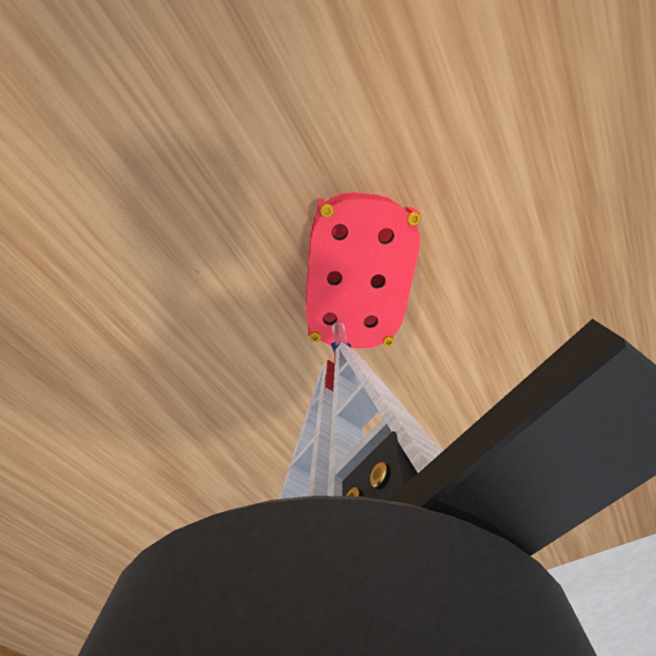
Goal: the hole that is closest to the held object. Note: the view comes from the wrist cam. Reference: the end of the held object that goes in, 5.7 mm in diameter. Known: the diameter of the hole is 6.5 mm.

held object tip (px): [338, 327]
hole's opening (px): [330, 319]
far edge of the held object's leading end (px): [339, 332]
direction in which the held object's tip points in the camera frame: [-0.04, -0.48, 0.88]
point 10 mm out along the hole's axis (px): [331, 329]
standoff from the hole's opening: 2.9 mm
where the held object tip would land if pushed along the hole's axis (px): [337, 324]
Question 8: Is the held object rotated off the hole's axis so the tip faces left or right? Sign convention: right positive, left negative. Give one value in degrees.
1
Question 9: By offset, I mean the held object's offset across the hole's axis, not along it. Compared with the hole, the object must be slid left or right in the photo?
Left
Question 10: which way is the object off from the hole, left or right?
right
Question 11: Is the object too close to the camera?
No.
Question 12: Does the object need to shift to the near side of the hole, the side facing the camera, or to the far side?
near
